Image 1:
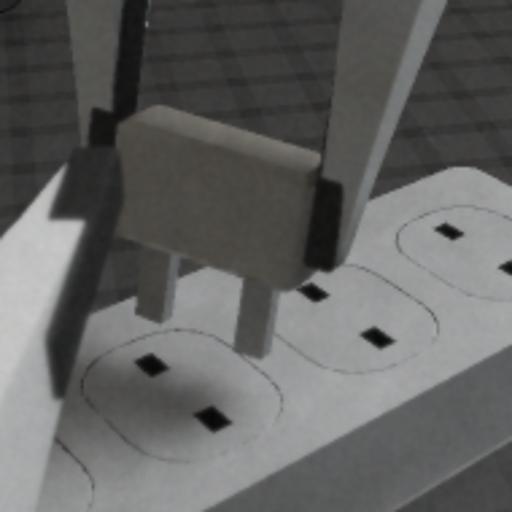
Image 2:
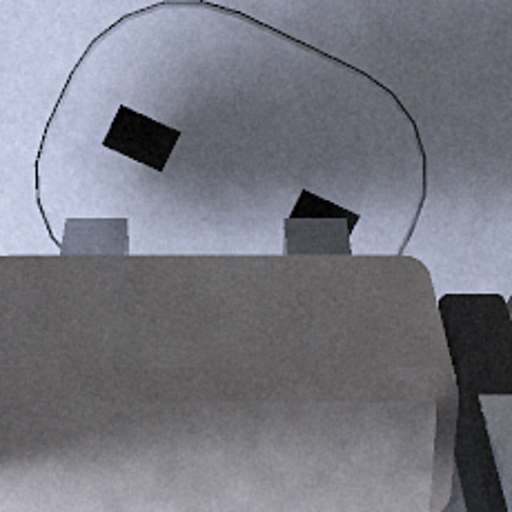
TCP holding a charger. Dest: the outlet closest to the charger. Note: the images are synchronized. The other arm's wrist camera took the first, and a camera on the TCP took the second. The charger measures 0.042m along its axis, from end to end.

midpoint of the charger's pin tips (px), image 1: (201, 335)
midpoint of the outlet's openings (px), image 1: (181, 391)
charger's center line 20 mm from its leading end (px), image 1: (214, 243)
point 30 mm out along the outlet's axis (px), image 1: (175, 266)
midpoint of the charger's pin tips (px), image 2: (205, 234)
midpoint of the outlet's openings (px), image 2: (232, 180)
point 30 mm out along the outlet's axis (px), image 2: (261, 258)
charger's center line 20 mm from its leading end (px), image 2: (205, 329)
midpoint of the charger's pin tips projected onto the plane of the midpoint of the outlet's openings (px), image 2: (196, 200)
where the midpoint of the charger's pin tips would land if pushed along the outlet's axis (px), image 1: (203, 390)
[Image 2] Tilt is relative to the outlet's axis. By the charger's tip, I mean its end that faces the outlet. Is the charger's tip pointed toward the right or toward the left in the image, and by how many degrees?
Toward the right, 4.2°
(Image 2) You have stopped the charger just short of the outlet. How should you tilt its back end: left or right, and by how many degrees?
Right, 4.2°
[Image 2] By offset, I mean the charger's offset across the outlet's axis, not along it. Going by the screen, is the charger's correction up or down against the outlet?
The correction is up on the screen.
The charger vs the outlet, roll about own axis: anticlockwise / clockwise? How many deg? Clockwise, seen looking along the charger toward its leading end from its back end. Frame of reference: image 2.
26.4 degrees anticlockwise
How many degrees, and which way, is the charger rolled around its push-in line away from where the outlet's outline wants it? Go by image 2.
26.4° counterclockwise.
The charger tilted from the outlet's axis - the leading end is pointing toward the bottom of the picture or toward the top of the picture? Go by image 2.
up
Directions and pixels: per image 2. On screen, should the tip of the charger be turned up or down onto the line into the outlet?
down
